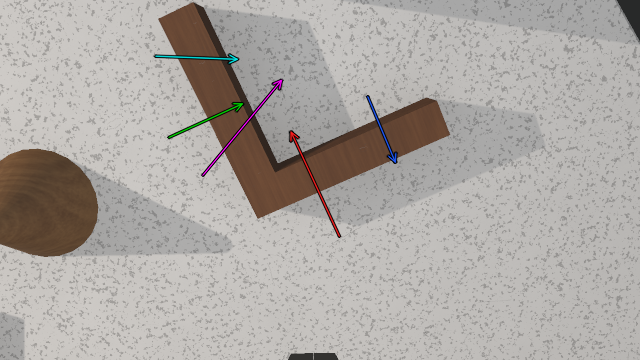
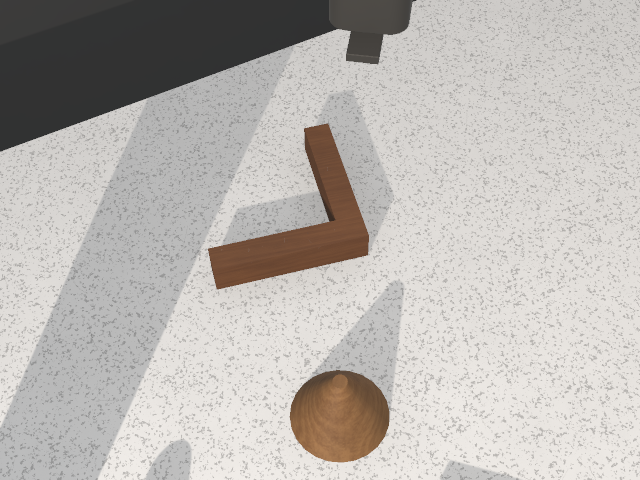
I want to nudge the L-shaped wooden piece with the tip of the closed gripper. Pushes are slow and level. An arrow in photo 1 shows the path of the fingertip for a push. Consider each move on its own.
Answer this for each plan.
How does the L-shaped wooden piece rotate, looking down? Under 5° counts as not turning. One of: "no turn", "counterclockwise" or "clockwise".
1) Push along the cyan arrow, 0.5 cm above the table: clockwise
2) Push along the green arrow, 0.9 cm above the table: clockwise
